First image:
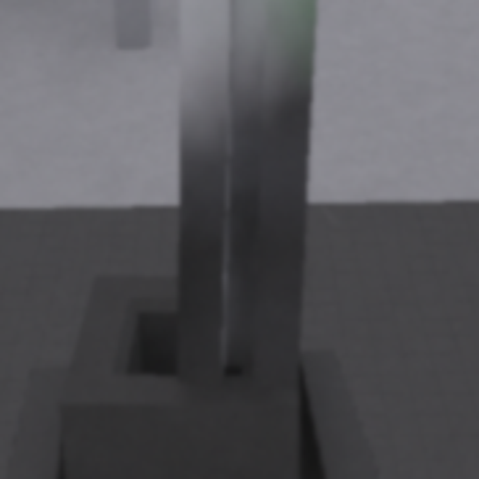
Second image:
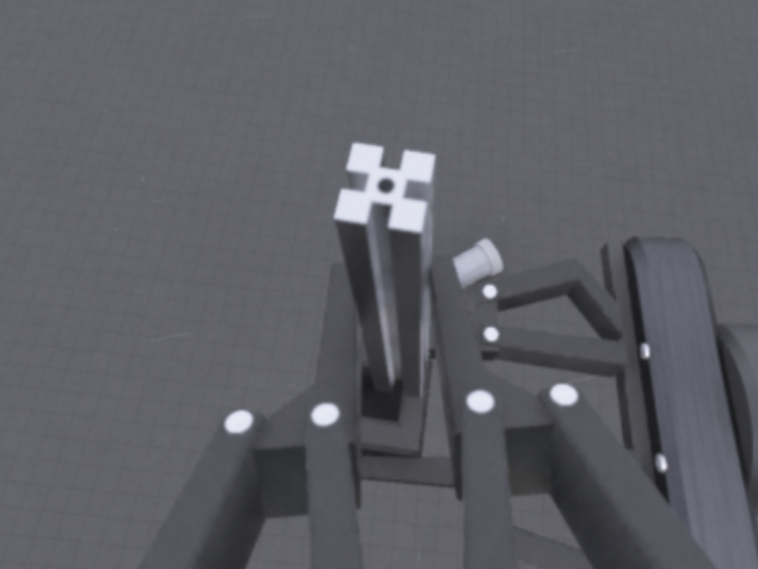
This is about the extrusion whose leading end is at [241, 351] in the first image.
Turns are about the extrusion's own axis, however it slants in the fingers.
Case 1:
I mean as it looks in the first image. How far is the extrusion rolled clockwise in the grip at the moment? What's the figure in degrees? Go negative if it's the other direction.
14
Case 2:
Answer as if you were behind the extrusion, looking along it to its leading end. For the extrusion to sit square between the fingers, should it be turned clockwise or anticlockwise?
Anticlockwise
